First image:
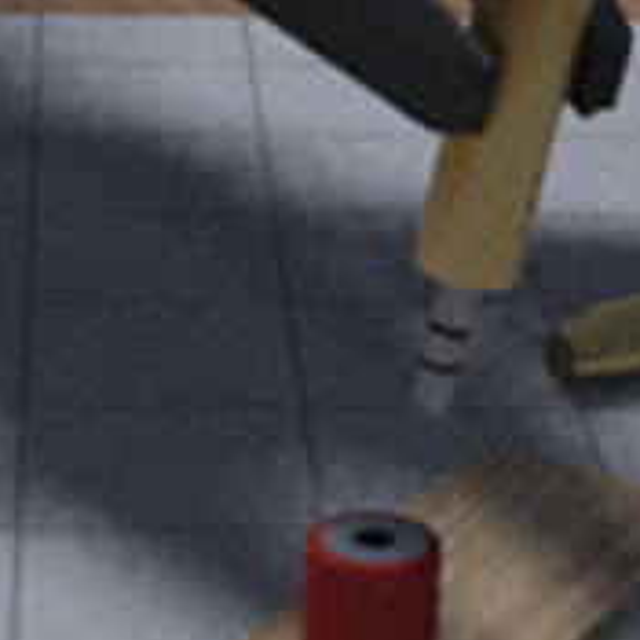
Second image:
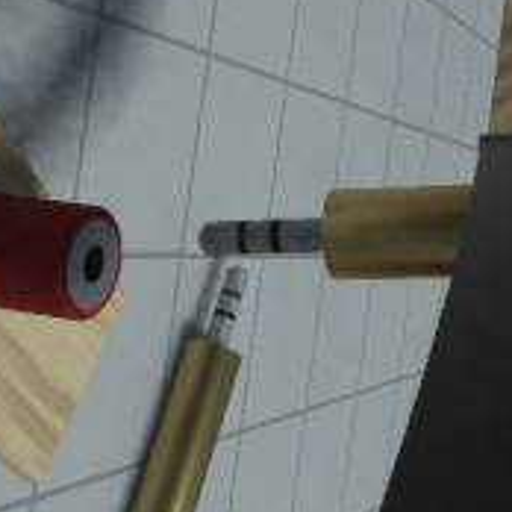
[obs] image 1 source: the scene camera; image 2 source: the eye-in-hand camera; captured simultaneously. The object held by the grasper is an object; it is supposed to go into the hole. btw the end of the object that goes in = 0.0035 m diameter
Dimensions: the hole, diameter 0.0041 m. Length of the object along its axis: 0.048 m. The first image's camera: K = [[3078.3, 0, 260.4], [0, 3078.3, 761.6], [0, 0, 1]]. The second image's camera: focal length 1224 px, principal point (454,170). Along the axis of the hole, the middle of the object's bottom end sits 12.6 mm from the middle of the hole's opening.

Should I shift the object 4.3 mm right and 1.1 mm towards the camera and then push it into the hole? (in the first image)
Not yet. That move goes the wrong way. Tilt the object's back end 9.6° left and 4.4° away from the camera, pivoting on its leading end. Move the object 4.3 mm left and 1.1 mm towards the camera. Then push it straight in.
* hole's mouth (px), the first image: (374,539)
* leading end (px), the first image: (429,407)
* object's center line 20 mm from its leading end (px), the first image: (481,201)
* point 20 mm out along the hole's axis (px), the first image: (385,330)
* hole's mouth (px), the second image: (93,264)
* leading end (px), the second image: (203,238)
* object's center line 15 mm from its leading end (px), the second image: (343,234)
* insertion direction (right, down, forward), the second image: [-0.96, -0.11, 0.26]
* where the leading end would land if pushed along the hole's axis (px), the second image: (96,223)
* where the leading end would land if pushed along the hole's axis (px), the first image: (422,536)
